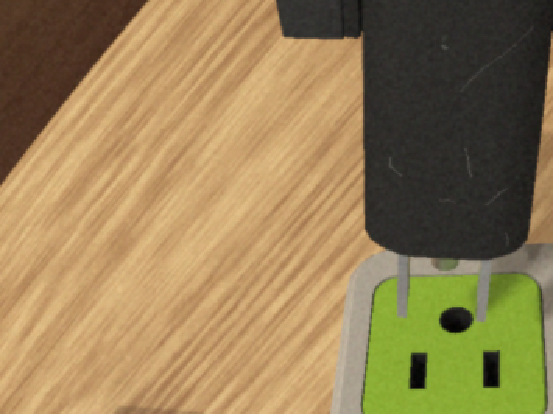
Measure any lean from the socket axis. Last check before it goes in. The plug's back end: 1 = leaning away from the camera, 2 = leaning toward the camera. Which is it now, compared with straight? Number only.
1
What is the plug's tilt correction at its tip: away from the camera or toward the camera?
The tip needs 8° away from the camera.
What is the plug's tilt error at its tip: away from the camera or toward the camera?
The tip is off by 8° toward the camera.
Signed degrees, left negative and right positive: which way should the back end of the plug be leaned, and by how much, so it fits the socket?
-7°
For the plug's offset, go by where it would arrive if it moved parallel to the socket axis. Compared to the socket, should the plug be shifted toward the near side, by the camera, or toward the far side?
Toward the near side, 3.3 mm.
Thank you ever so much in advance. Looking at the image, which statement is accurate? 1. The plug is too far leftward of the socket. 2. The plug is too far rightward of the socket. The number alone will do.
1
